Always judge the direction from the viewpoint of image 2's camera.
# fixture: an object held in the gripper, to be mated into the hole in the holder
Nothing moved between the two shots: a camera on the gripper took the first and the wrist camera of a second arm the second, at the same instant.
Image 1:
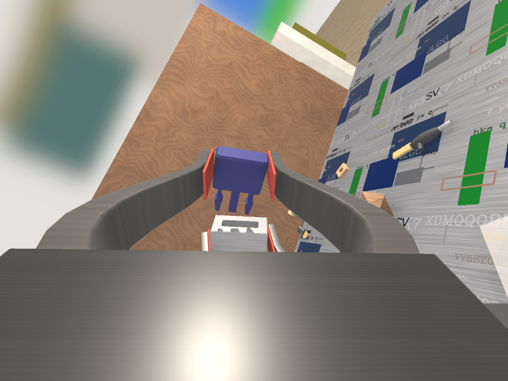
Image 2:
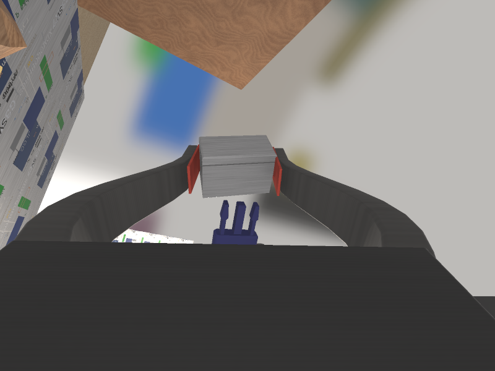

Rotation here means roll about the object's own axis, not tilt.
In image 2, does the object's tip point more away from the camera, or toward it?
toward
